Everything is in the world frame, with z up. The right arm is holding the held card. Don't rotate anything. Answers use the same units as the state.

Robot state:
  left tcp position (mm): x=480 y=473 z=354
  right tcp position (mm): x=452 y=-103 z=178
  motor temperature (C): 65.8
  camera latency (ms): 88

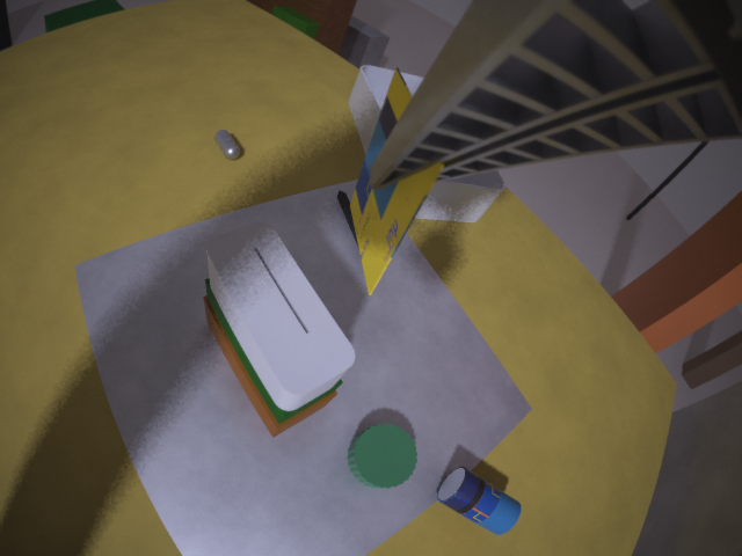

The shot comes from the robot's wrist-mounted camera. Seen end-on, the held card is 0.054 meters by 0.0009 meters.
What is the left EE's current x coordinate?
480

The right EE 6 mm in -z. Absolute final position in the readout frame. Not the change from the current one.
x=452 y=-103 z=172

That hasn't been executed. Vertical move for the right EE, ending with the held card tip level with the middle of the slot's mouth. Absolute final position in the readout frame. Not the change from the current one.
x=452 y=-103 z=157
